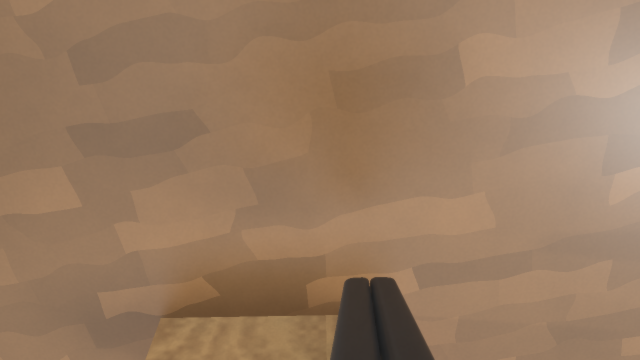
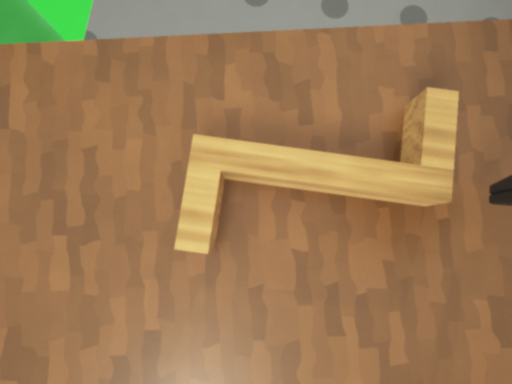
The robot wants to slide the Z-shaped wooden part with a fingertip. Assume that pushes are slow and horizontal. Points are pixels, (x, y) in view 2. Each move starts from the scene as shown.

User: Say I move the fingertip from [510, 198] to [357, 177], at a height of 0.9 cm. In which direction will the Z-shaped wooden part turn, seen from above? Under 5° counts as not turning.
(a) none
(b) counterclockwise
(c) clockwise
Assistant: a

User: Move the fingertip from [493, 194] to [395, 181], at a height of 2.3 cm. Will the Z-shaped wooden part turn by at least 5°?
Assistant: No

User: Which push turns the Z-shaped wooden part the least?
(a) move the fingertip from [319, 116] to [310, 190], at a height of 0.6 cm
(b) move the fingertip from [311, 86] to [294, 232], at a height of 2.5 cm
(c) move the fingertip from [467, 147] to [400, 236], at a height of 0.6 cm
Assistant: (a)

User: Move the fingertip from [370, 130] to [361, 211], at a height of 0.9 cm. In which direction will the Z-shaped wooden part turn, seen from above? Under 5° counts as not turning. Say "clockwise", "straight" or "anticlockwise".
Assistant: clockwise

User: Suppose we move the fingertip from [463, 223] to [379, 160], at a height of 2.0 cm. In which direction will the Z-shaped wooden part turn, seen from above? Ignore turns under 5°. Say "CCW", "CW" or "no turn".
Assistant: CCW

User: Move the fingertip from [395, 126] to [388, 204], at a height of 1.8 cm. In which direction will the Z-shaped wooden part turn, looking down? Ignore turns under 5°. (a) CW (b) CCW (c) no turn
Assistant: a

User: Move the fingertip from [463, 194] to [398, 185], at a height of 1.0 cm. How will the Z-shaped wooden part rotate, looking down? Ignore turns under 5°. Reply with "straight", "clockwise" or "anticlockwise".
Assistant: straight

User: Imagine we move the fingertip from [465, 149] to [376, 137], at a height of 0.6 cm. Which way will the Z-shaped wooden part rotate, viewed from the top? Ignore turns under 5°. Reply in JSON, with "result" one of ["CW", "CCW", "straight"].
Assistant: {"result": "CCW"}

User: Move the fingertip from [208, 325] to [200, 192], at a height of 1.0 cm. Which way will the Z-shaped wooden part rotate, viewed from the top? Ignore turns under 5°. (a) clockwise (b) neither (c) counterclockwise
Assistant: a

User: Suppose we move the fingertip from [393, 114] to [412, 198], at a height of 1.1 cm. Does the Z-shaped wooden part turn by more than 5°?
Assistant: Yes

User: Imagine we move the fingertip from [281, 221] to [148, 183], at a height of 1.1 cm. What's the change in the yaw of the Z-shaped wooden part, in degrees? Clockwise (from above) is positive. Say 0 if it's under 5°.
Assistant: 10
